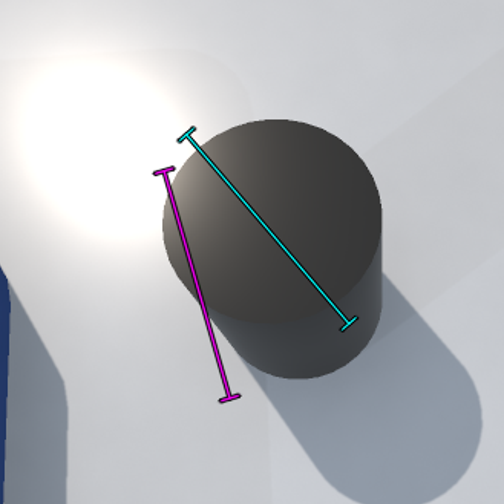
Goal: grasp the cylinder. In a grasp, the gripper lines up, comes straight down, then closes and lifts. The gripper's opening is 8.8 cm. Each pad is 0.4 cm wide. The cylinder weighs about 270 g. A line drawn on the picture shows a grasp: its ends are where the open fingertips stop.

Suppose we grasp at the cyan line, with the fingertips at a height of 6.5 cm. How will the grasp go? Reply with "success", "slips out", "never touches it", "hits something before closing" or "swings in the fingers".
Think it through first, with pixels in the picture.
Open fingertips: (186, 134) and (348, 323)
Way in: clear.
The fingers overlap it by 2.0 cm from their tips.
Width at the pads: 6.6 cm
Once gripped, the pads press on it head-on.
Weight: about 270 g
Center of mass: (288, 264), 0.1 cm horizontally from the middle of where it's gripped
The pads can hold that.
Answer: success
